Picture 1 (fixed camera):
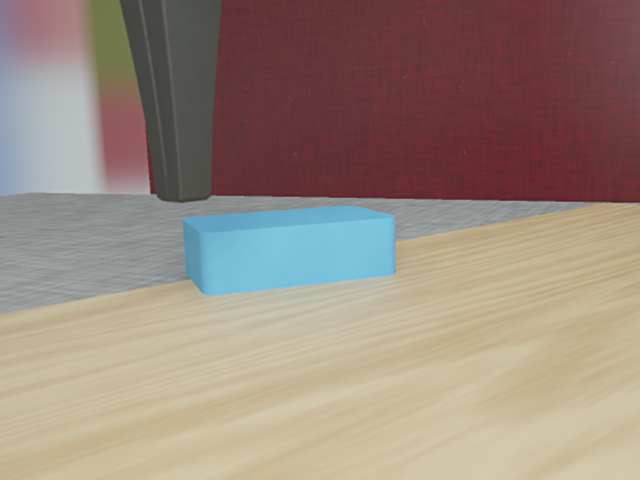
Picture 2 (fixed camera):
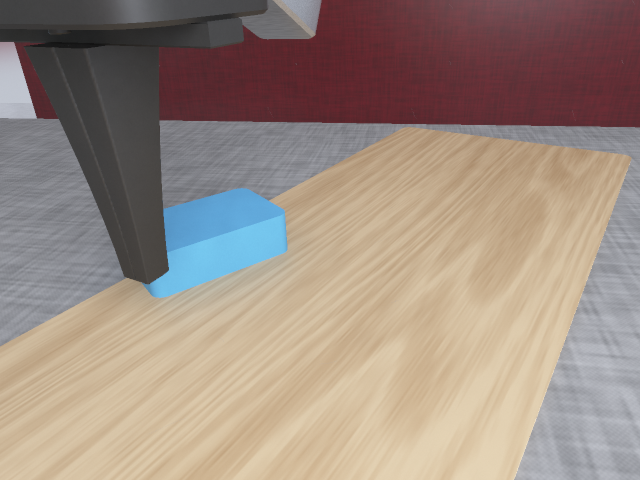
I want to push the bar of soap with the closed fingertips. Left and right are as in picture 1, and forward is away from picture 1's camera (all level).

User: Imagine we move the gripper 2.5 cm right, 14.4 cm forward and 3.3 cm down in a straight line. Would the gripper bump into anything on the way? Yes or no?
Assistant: Yes
